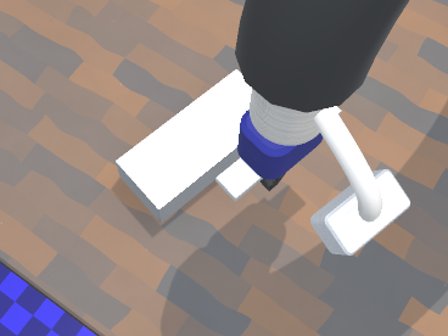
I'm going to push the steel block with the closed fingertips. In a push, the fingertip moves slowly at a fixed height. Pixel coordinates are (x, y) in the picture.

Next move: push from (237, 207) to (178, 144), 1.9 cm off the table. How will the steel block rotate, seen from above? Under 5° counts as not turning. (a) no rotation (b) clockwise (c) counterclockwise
b
